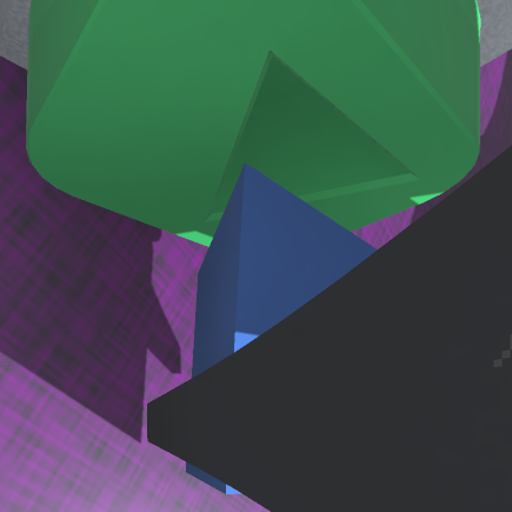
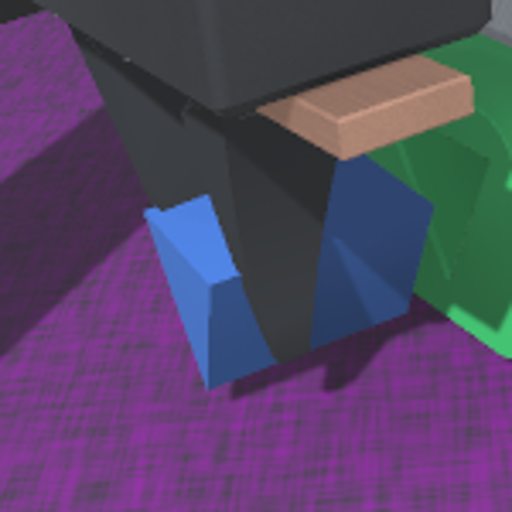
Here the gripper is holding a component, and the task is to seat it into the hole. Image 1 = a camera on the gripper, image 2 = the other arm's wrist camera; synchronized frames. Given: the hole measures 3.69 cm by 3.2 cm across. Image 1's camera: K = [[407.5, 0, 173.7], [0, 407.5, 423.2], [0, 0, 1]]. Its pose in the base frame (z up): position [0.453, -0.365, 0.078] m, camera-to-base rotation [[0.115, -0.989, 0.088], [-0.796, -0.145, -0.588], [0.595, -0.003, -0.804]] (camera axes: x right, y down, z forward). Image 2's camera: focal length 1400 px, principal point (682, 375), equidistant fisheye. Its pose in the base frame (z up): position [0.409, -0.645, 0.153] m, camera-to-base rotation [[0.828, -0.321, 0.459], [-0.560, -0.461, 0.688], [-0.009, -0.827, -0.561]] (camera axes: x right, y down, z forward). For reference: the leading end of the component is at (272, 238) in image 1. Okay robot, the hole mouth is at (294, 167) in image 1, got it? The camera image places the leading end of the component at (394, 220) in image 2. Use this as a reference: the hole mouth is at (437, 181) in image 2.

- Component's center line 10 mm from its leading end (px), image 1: (269, 293)
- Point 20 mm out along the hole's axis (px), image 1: (293, 284)
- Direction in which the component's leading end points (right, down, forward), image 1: [0.06, -1.00, 0.05]
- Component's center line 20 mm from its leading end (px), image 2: (302, 253)
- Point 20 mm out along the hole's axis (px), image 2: (348, 214)
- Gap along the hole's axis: 10 mm
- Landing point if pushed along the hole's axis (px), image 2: (440, 203)
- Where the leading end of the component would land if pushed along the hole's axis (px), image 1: (273, 181)

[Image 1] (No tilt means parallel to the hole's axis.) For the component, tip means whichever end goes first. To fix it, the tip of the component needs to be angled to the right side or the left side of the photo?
It needs to be angled to the left side.

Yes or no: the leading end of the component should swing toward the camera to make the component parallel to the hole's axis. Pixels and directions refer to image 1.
Yes

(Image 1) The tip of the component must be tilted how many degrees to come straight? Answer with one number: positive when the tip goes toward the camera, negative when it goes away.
+2°

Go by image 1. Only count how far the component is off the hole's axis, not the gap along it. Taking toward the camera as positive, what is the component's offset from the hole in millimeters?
-3 mm
